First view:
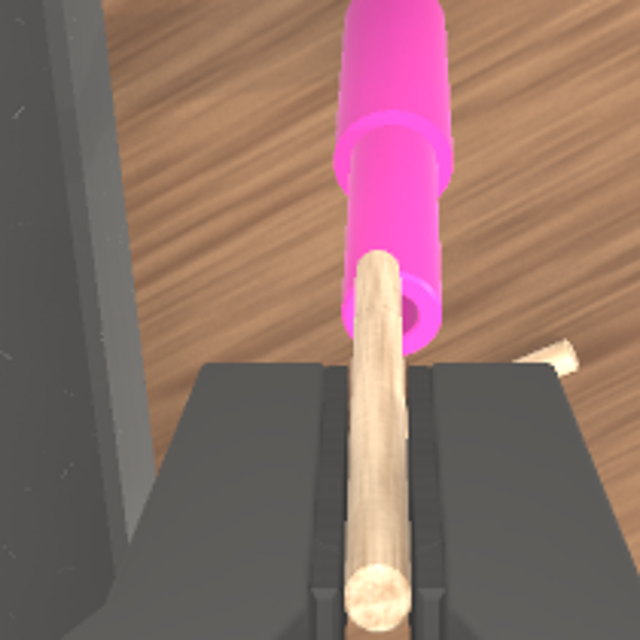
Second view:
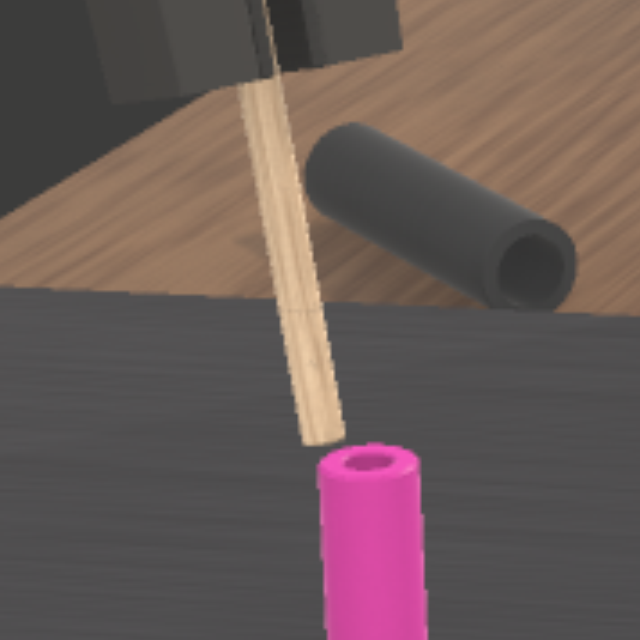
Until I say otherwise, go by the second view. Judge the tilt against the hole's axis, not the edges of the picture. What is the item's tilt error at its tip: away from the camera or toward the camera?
The tip is off by 14° toward the camera.
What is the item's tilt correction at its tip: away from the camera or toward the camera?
The tip needs 14° away from the camera.
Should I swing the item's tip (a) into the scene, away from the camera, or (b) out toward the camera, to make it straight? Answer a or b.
a
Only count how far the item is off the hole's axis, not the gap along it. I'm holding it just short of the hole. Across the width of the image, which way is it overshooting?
To the left.
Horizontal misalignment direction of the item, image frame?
left
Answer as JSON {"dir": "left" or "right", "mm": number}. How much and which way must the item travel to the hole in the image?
{"dir": "right", "mm": 4}
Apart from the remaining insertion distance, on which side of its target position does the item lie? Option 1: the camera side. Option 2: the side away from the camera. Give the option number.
2
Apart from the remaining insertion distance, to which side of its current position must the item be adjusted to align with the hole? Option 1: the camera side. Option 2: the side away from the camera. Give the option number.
1
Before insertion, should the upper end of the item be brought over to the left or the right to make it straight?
right
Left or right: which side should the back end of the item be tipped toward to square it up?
Right
